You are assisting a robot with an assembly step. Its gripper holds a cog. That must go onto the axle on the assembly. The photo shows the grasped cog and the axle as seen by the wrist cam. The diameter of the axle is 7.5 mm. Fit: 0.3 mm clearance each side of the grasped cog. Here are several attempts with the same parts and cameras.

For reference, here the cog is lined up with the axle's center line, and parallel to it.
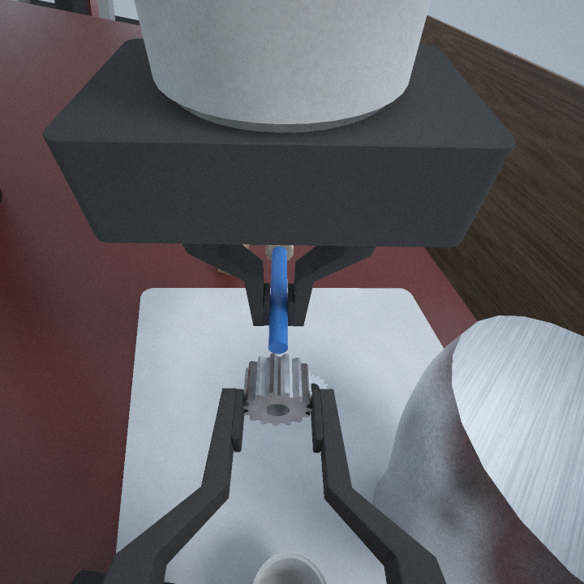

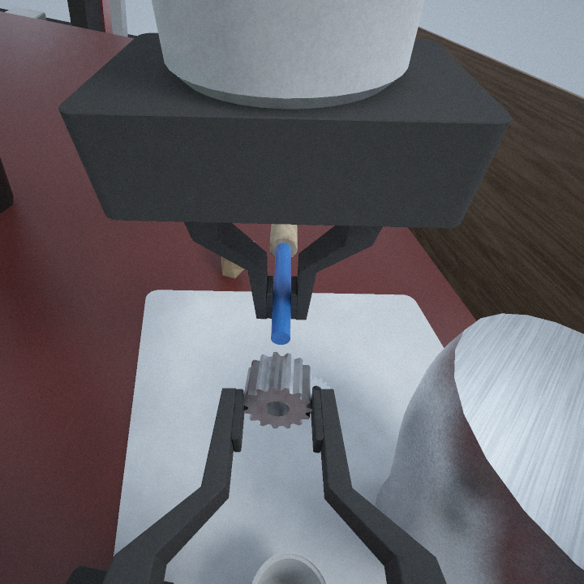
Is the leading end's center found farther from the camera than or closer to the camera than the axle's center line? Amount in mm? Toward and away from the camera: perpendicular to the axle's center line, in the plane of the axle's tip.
farther, 3.4 mm
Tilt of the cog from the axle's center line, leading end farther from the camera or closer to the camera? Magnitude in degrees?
farther, 5°
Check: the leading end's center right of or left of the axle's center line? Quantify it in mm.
right, 0.2 mm
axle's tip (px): (280, 338)
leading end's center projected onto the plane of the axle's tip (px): (280, 344)

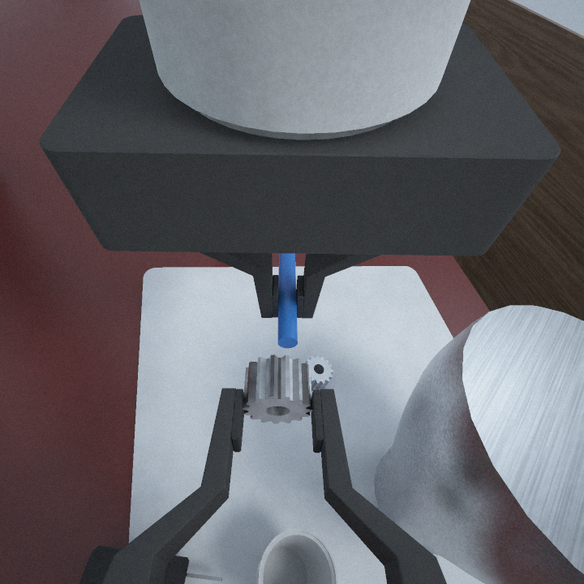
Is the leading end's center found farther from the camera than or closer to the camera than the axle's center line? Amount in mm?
farther, 1.1 mm
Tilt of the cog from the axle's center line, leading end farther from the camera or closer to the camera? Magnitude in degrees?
0°
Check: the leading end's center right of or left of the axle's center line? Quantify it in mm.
left, 3.5 mm
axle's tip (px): (287, 342)
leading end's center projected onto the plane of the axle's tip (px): (278, 344)

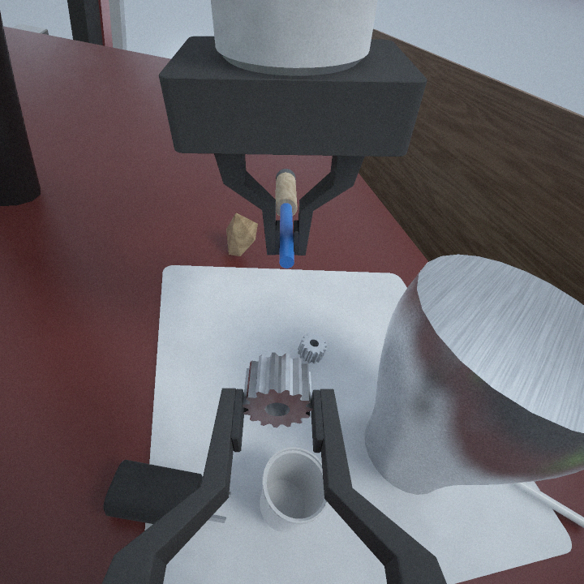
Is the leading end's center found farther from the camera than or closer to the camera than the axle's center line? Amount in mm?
closer, 0.4 mm
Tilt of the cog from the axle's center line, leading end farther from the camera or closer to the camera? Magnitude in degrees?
0°
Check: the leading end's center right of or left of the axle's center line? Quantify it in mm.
left, 3.5 mm
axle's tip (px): (286, 262)
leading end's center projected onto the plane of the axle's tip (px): (279, 261)

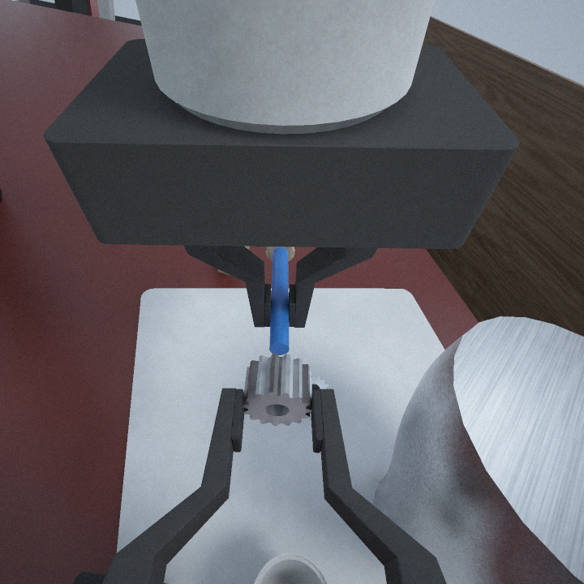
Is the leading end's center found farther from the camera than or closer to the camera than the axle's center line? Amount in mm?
0.0 mm
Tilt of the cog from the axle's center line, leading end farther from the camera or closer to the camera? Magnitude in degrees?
0°
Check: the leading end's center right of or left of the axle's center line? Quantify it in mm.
0.0 mm
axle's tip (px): (279, 349)
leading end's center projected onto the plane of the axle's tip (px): (279, 349)

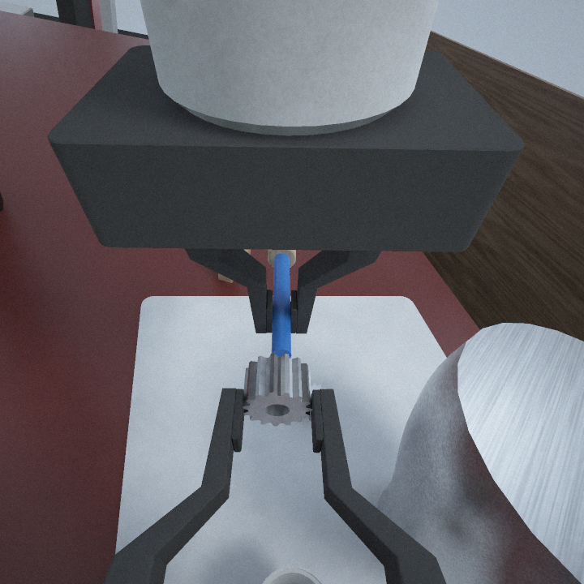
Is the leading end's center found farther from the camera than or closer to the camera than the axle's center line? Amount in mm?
closer, 0.3 mm
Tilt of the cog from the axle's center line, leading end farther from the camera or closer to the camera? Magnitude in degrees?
closer, 1°
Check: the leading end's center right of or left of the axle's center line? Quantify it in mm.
left, 1.2 mm
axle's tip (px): (281, 355)
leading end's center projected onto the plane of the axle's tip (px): (278, 355)

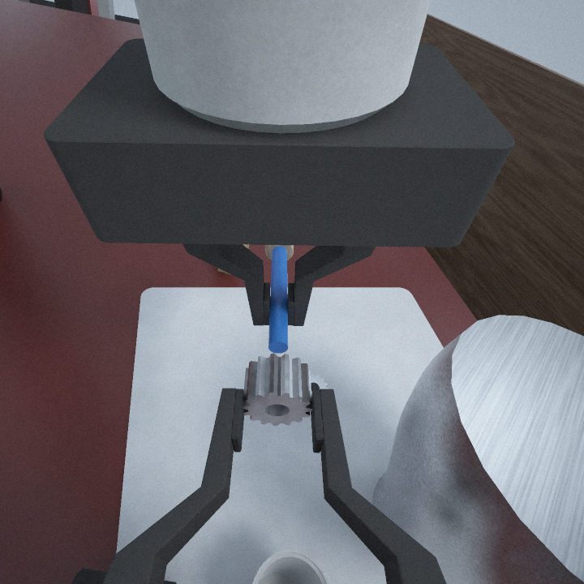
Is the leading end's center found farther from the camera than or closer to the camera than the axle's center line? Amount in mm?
closer, 0.2 mm
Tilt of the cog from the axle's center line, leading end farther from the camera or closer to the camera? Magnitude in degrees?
0°
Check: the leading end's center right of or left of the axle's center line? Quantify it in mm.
0.0 mm
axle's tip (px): (278, 347)
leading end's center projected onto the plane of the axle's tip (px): (278, 347)

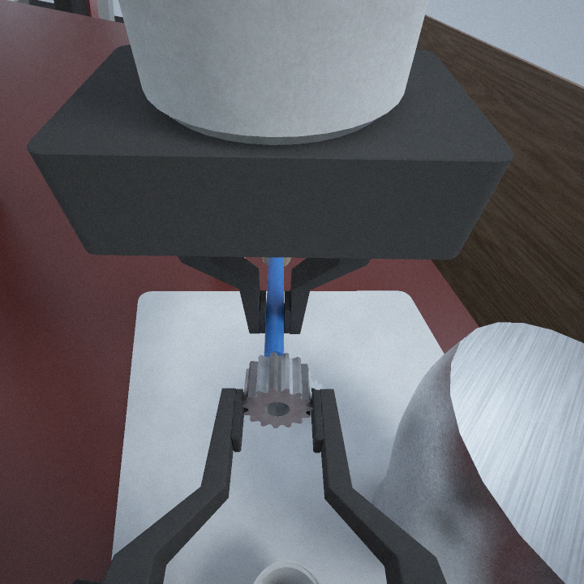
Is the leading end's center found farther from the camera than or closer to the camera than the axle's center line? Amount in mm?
closer, 0.1 mm
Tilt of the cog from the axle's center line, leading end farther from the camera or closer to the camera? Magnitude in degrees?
farther, 6°
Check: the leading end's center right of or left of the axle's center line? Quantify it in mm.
right, 1.6 mm
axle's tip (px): (274, 356)
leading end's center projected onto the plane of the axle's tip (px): (278, 356)
